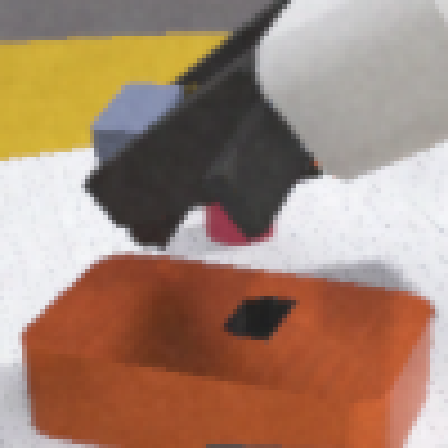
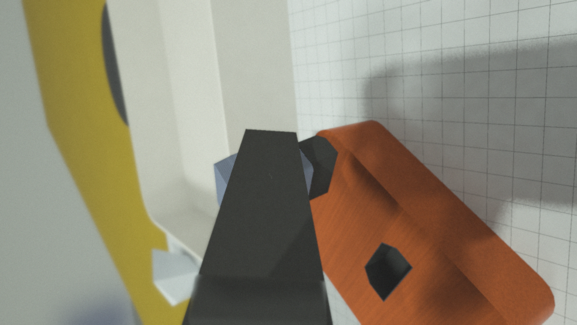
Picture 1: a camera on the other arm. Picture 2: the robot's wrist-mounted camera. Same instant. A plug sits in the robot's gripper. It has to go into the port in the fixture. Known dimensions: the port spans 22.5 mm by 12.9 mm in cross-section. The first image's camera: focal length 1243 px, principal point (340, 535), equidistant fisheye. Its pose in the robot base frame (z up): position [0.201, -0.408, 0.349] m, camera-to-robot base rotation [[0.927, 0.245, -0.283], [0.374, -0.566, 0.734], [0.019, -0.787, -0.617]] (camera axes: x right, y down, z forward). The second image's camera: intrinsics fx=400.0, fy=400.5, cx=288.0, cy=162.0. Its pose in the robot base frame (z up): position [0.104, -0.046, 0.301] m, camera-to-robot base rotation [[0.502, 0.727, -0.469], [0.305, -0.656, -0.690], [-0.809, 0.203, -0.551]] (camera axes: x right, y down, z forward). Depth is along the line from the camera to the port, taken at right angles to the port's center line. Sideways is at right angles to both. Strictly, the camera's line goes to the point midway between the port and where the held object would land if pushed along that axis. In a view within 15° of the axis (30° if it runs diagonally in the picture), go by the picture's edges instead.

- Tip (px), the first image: (160, 224)
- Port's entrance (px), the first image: (258, 316)
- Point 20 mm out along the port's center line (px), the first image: (257, 243)
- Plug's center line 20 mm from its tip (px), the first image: (147, 163)
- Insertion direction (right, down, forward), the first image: [-0.02, 0.79, 0.62]
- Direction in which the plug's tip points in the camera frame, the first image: [0.07, 0.63, 0.77]
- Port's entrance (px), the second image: (384, 270)
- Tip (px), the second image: (323, 161)
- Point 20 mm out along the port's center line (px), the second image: (343, 291)
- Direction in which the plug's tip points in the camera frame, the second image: [0.86, -0.35, 0.37]
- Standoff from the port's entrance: 10.9 mm
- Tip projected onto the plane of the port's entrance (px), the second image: (346, 155)
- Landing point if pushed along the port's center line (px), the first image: (162, 260)

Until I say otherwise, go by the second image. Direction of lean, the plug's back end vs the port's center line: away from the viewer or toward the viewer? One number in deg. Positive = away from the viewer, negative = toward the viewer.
13

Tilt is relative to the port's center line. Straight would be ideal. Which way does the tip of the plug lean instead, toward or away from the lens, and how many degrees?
Toward the lens, 13°

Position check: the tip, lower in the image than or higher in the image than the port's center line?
Higher

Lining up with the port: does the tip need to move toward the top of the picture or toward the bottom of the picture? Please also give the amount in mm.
43.0 mm down

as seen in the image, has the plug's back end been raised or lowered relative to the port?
it's been lowered.

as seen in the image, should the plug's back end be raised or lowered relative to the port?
it should be raised.

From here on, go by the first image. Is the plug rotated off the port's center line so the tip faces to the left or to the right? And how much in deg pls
7° right

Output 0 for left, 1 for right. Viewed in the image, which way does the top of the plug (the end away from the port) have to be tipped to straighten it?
1
